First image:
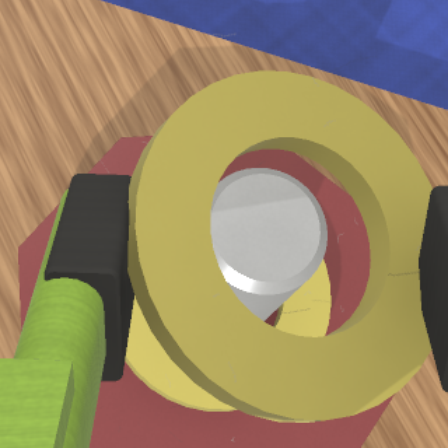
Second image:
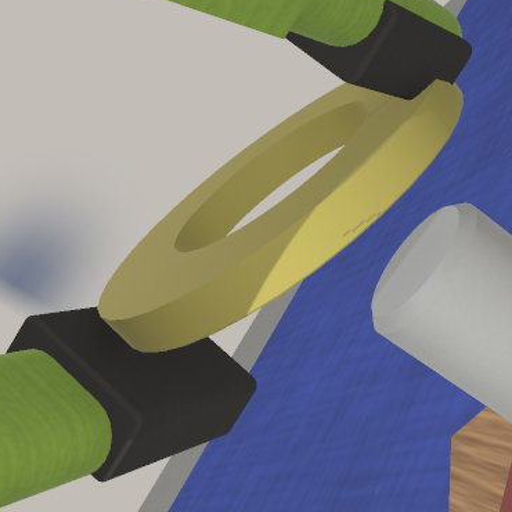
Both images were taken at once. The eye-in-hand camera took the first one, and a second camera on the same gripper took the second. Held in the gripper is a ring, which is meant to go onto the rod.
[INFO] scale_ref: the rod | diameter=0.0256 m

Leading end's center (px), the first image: (286, 241)
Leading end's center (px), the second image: (298, 204)
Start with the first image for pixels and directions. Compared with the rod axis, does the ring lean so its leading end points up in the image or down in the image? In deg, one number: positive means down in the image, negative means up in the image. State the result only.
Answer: -1
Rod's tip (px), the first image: (265, 226)
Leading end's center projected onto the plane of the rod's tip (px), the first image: (260, 273)
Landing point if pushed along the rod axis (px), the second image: (415, 287)
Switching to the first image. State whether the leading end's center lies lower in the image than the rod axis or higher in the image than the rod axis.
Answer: Lower
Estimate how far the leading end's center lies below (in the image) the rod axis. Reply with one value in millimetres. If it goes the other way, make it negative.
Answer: 9
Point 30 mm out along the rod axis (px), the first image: (303, 173)
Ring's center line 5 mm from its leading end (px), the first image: (300, 234)
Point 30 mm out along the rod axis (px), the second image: (260, 147)
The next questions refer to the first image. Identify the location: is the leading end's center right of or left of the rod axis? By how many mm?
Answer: 1 mm left
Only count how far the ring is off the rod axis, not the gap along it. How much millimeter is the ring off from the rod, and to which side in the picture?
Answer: 1 mm to the left
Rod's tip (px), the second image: (414, 259)
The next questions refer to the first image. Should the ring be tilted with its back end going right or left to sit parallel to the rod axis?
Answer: Left
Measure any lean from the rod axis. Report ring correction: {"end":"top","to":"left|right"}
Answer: {"end":"top","to":"left"}
